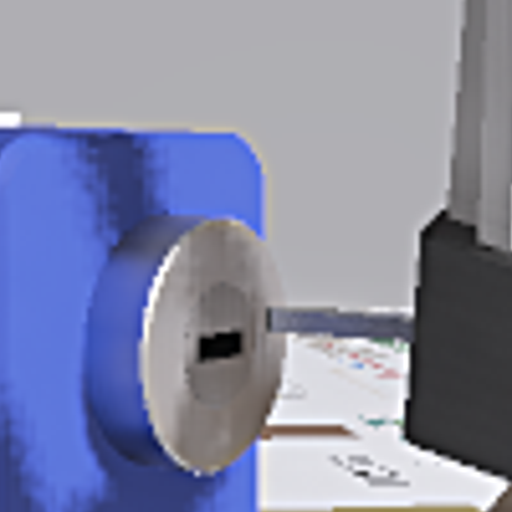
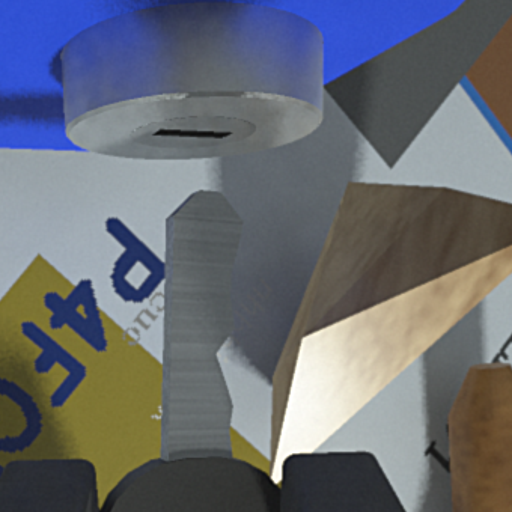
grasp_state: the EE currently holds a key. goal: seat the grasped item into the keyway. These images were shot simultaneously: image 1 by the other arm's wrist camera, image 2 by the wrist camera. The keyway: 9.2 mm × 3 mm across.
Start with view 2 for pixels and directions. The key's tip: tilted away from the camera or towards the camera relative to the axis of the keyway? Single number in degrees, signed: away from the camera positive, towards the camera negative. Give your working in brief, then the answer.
Tip at (205, 193)
30 mm back along its center line: (198, 454)
If it were straight, that would be at (212, 452)
The difference has a component of 2.6 px towards the camera
At about 1.62 px/mm, that's 2.6 / 1.62 = 1.6 mm
Its back end leans asin(1.6 / 30) = 3° that way, so its tip points away from the camera
=> 3

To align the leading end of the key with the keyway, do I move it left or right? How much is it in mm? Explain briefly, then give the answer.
Tip at (205, 193), keyway at (192, 133)
Gap along the axis ≈ 7.3 mm
Pushed straight in, it lands at (204, 124)
Its miss has a component of 11.6 px right
Scale that way ≈ 8.77 px/mm
Offset = 11.6 / 8.77 = 1.3 mm
=> 1.3 mm left

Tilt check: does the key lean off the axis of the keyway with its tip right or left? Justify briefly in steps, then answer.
Tip at (205, 193)
30 mm back along its center line: (198, 454)
If it were straight, that would be at (212, 452)
The difference has a component of 14.3 px left
At about 8.38 px/mm, that's 14.3 / 8.38 = 1.7 mm
Its back end leans asin(1.7 / 30) = 3° that way, so its tip points right
=> Right

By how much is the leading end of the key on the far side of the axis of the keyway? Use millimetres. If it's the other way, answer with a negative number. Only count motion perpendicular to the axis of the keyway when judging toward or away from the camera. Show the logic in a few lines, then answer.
View 2: tip at (205, 193), keyway at (192, 133)
View 1: tip at (273, 317), keyway at (220, 346)
Let g be the gap along the axis, d the offset away from view 2's camera, and s the offset to the right in view 2
s ≈ 1.3 mm
In view 2 it looks 6.3 mm out along the axis: 0.97 g + 0.22 d = 6.3
In view 1 it looks -3.8 mm across the axis (down is positive): 0.85 d - 0.52 s = -3.8
Solving: g = 7.3 mm, d = -3.7 mm
=> -3.7
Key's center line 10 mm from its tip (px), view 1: (345, 322)
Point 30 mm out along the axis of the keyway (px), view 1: (449, 368)
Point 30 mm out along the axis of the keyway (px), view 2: (199, 388)
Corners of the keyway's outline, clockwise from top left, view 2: (151, 135), (160, 128), (234, 131), (223, 138)
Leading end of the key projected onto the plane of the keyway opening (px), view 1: (219, 313)

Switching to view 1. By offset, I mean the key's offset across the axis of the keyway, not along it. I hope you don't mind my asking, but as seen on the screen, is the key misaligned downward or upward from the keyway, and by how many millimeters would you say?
Upward, 3.8 mm

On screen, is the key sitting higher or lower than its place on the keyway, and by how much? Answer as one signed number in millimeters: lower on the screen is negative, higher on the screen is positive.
+3.8 mm
